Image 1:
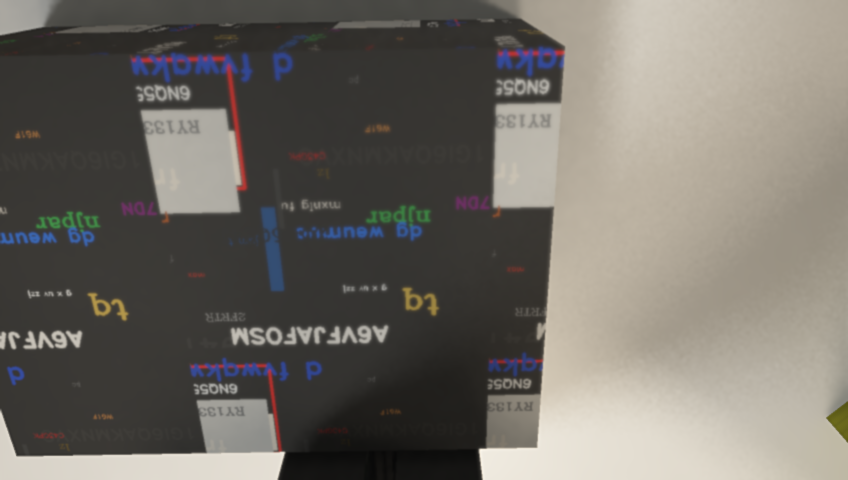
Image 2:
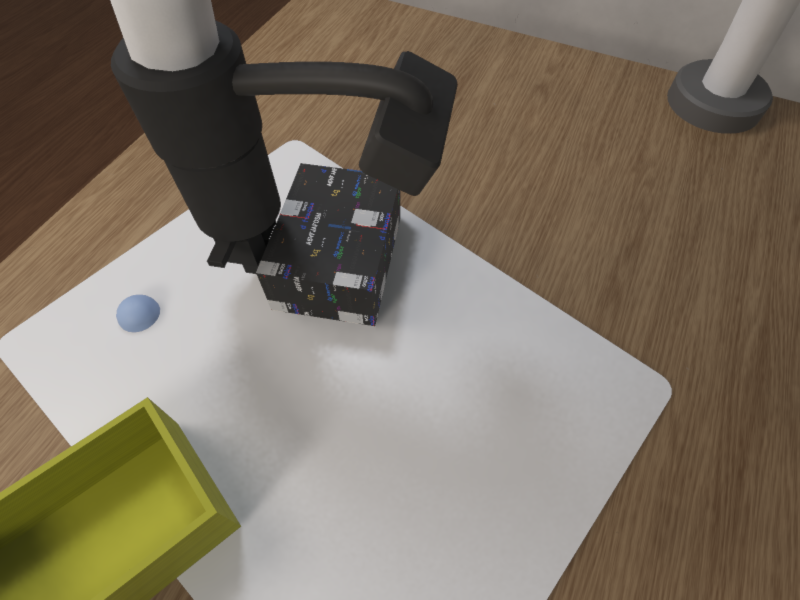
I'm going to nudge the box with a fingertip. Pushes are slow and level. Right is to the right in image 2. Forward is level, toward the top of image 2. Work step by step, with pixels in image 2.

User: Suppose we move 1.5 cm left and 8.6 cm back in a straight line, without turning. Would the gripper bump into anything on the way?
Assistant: Path of the gripper's tip: (260, 264) to (218, 367)
Height above the table: 1.1 cm to 1.1 cm
Nothing is in the way.
Answer: No
